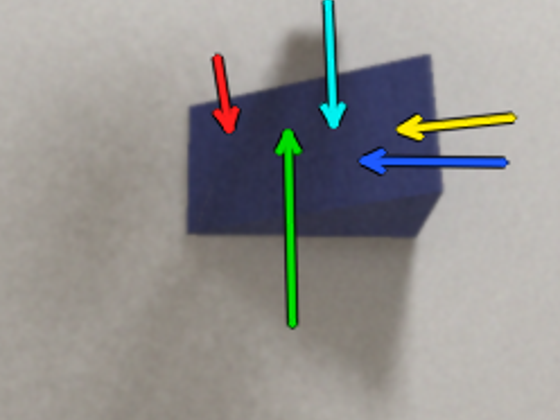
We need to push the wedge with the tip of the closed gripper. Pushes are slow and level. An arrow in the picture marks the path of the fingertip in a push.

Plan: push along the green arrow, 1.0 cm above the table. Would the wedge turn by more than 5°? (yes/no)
yes
